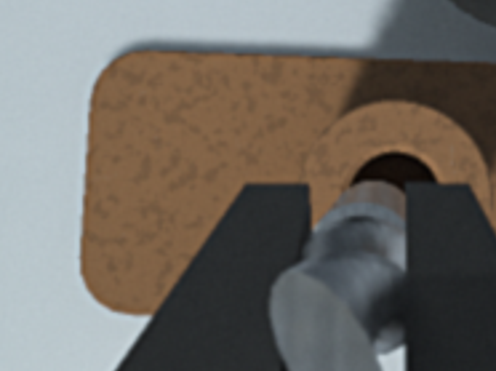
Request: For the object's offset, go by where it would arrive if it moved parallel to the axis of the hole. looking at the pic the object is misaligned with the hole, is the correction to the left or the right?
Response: to the right

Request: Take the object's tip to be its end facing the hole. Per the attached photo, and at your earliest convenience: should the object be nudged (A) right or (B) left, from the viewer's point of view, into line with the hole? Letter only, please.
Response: A

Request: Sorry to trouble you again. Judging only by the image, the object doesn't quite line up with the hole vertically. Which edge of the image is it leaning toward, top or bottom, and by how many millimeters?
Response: Bottom, 1.6 mm

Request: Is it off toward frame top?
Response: No
